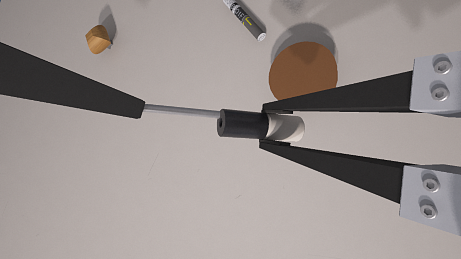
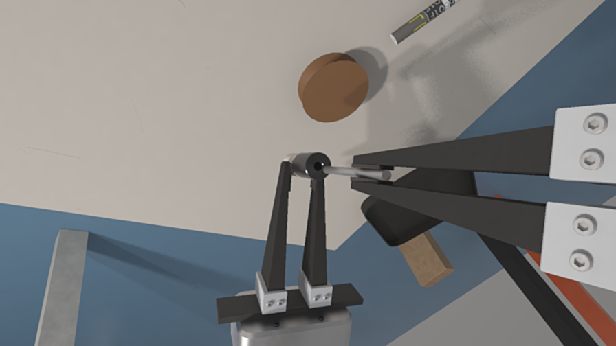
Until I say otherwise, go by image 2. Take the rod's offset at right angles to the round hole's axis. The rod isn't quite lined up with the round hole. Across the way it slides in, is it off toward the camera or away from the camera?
away
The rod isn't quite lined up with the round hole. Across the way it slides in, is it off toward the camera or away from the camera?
away
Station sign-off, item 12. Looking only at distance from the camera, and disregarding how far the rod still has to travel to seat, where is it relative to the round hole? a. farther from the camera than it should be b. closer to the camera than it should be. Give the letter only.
a
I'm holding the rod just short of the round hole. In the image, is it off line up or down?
down
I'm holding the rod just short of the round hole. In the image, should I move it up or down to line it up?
up
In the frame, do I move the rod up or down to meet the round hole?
up
